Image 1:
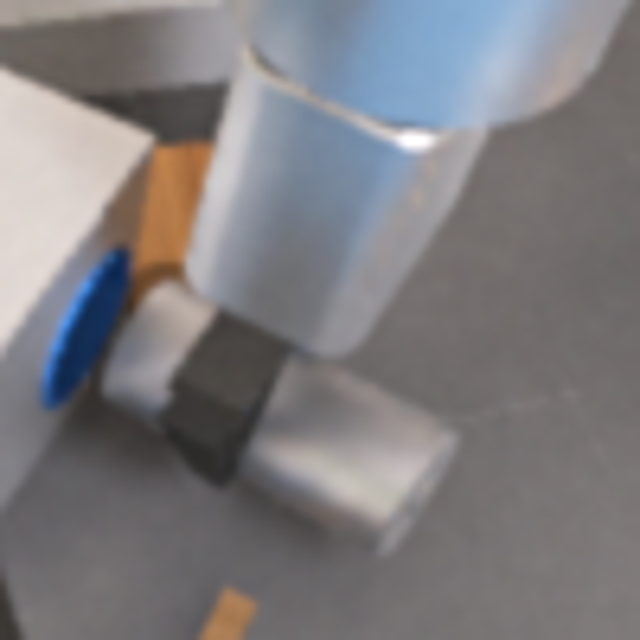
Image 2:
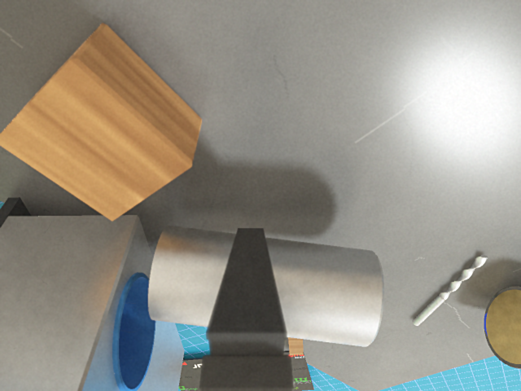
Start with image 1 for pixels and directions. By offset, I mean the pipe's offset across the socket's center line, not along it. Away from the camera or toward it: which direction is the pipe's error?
Away from the camera.

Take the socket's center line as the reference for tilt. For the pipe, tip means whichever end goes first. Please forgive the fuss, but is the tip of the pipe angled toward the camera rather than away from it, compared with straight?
No

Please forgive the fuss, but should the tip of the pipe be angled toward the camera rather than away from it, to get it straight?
Yes

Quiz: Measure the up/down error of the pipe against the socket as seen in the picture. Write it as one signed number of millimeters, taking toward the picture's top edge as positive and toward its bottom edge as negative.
+2.6 mm

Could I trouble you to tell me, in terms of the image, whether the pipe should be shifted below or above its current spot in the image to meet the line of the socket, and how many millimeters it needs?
Below, 2.6 mm

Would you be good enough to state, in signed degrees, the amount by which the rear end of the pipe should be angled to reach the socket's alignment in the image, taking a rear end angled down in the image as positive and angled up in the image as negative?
-3°
